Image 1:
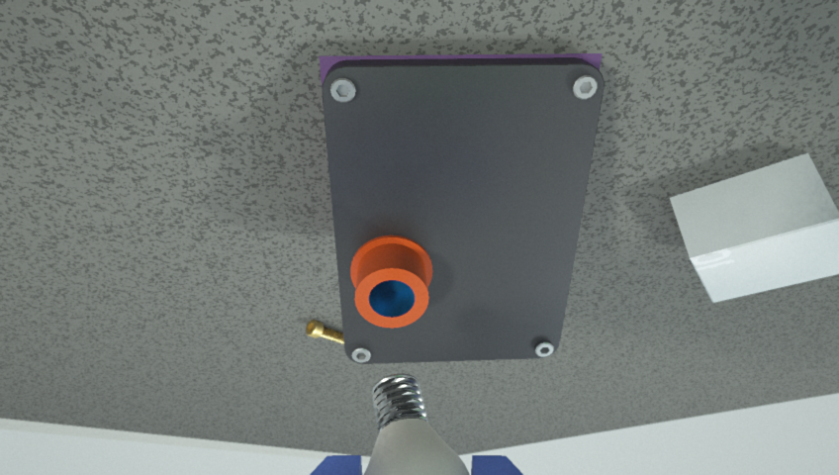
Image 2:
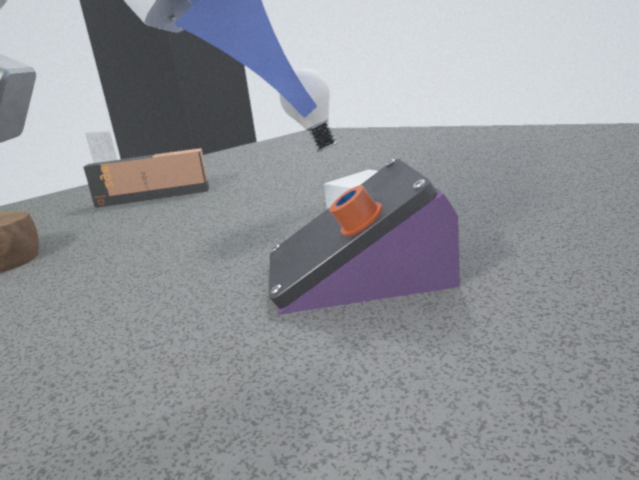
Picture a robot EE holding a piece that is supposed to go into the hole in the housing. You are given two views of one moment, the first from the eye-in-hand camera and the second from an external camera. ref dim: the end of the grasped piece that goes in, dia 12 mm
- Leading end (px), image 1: (395, 386)
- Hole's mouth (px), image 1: (391, 299)
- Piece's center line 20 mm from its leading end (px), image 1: (410, 466)
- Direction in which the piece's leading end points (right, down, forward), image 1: [-0.20, -0.66, 0.72]
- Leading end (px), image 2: (327, 147)
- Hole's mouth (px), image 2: (345, 198)
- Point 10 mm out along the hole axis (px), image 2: (334, 182)
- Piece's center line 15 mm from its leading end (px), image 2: (314, 118)
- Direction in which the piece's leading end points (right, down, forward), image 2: [0.41, 0.89, 0.20]
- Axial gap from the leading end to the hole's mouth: 25.3 mm
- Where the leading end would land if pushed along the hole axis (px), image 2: (357, 188)
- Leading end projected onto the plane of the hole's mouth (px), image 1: (394, 320)

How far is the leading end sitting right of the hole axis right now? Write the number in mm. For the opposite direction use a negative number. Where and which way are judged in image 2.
7.5

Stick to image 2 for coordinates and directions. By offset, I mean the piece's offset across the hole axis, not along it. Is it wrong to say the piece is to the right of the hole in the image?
No

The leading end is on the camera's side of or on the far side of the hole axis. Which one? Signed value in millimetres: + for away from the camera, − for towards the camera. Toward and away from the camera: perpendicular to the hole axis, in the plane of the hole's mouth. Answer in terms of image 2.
0.4

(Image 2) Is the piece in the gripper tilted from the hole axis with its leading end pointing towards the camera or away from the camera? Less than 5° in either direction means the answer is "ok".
Towards

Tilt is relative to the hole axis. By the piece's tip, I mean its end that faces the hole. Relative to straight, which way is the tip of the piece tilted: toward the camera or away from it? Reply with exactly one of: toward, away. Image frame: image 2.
toward

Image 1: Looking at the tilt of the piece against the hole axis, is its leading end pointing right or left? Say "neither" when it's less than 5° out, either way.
Left

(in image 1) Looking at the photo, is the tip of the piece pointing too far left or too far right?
It's pointing too far left.
